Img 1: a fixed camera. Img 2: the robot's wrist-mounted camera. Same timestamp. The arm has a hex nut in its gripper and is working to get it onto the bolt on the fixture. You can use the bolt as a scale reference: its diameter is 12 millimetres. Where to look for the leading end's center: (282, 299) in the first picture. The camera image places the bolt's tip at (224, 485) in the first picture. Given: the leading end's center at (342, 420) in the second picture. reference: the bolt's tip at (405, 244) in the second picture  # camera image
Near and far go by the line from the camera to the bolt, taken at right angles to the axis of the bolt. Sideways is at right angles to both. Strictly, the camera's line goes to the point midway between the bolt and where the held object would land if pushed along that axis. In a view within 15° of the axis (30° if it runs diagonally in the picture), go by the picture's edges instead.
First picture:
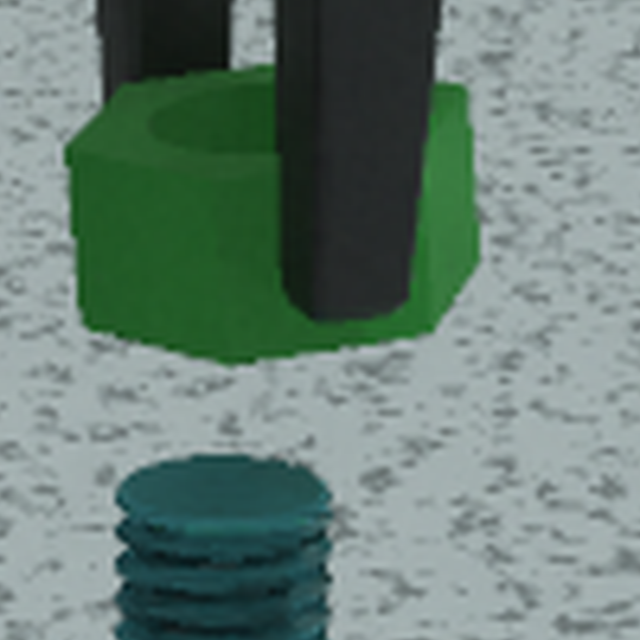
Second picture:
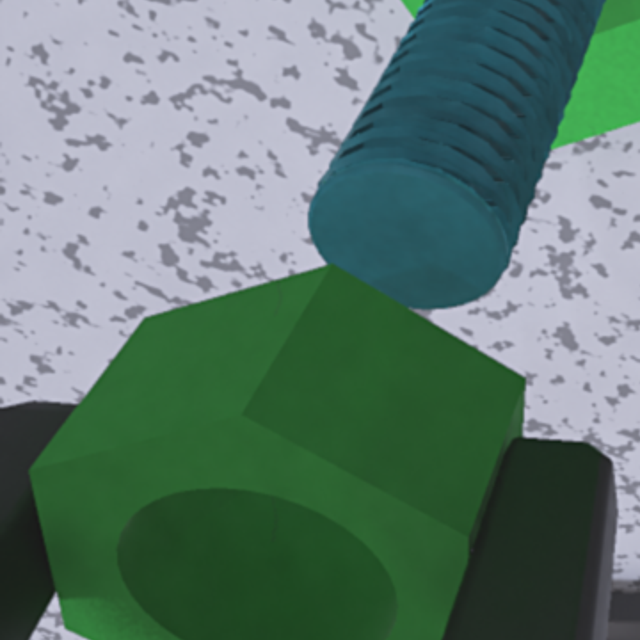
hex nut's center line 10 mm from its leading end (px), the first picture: (268, 120)
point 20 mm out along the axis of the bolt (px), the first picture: (227, 125)
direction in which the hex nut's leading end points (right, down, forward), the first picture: [0.08, 0.94, 0.32]
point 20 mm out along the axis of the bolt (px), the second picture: (262, 550)
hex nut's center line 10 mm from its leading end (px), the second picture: (260, 581)
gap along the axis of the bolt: 10.3 mm
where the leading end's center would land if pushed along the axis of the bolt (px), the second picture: (405, 280)
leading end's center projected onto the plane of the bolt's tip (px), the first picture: (280, 482)
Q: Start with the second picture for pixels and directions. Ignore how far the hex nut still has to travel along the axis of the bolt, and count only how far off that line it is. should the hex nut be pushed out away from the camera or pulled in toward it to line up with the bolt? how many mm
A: pulled in toward the camera, 2.9 mm
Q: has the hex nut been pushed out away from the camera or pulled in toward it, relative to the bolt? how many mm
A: pushed out away from the camera, 2.9 mm
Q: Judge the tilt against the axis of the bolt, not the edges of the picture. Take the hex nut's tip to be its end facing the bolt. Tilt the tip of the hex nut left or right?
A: Left
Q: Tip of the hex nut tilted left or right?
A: Right
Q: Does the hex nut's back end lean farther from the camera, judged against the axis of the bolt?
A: no
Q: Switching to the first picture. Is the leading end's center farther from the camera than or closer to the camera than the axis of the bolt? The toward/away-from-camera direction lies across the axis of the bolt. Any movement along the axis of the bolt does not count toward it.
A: farther
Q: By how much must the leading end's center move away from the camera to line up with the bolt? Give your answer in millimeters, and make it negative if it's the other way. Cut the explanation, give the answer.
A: -0.7
